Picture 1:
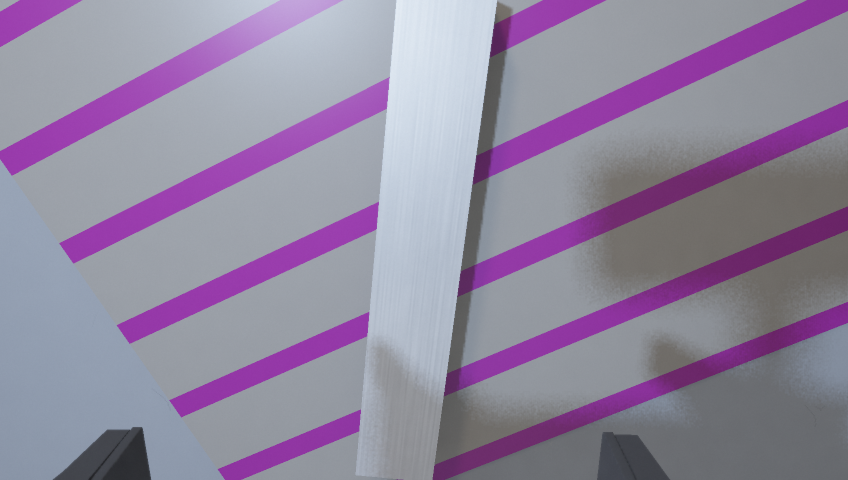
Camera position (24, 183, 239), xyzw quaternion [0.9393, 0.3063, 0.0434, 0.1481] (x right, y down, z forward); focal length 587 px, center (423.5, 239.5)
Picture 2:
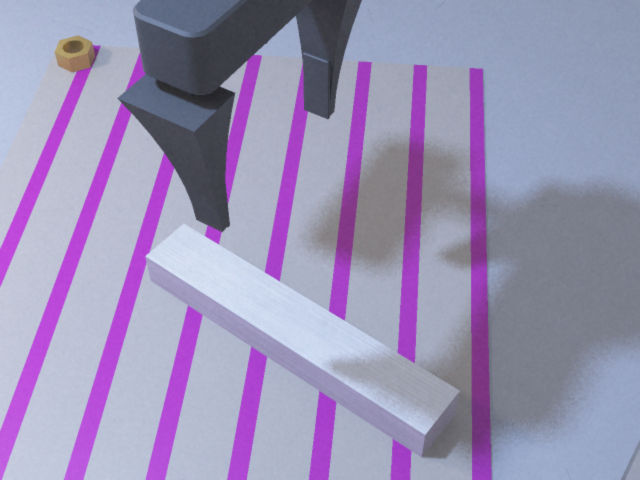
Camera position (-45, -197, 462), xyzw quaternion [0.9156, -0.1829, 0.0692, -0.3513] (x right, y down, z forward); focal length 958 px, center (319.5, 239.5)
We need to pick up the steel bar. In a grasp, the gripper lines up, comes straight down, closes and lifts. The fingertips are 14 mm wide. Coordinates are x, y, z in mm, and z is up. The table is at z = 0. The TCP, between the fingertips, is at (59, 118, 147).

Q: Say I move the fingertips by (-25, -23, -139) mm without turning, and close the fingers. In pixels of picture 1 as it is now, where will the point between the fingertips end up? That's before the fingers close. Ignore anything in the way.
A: (322, 247)

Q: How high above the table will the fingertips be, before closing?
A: 8 mm

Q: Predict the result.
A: A finger hits the steel bar on the way in.

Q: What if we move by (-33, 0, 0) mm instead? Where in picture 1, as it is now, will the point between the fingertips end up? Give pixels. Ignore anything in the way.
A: (218, 367)
